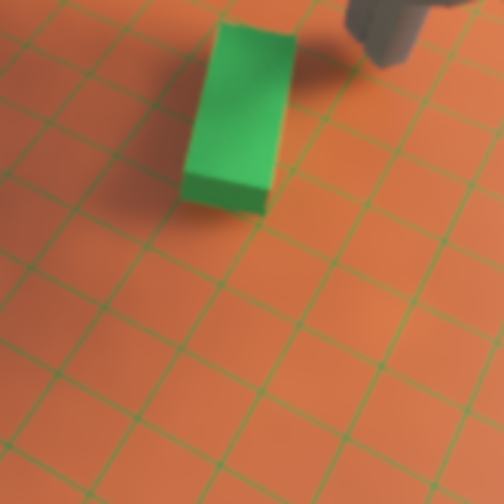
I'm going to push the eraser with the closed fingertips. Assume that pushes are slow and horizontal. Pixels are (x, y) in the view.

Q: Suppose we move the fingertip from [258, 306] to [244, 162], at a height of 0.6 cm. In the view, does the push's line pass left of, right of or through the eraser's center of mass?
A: Through it

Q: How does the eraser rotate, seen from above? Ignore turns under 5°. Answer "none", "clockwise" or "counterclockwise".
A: none
